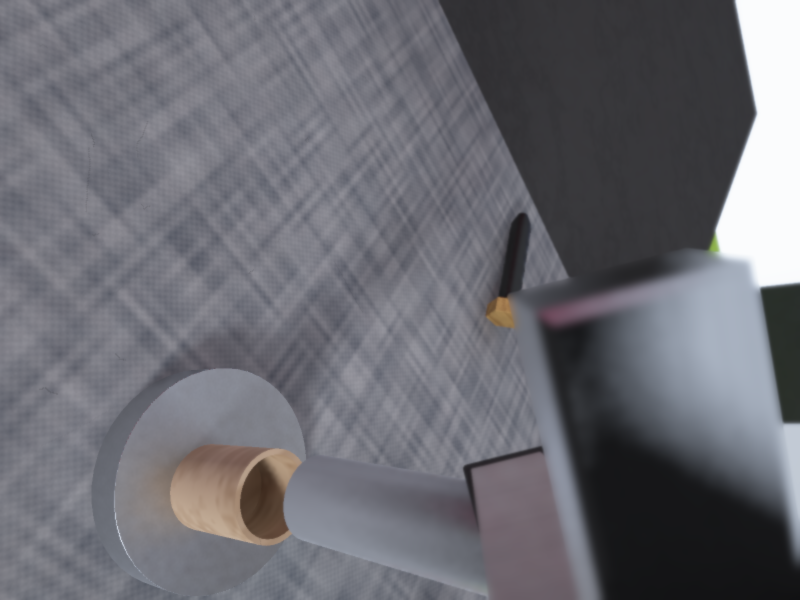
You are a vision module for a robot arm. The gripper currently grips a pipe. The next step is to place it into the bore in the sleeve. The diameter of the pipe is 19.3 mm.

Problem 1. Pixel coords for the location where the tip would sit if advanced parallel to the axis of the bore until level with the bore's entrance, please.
(272, 491)
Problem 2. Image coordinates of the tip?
(315, 497)
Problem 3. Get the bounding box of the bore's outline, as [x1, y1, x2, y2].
[240, 454, 304, 539]
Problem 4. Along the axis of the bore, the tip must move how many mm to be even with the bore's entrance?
15.8 mm
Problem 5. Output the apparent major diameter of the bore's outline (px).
86
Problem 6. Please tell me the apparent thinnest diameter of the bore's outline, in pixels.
63
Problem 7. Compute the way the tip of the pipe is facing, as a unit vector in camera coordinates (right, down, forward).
[-0.79, 0.04, 0.61]
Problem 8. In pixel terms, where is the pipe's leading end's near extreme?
(285, 492)
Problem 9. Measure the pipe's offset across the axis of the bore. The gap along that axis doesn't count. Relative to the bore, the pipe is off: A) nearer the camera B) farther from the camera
A
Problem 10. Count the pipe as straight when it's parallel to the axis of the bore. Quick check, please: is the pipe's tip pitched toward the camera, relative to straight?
Yes
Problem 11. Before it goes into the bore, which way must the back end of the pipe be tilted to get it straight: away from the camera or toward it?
The back end must be tilted 2° toward the camera.
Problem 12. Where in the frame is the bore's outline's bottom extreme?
(265, 539)
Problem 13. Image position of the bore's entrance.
(274, 496)
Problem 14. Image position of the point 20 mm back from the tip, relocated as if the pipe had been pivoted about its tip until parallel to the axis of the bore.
(379, 506)
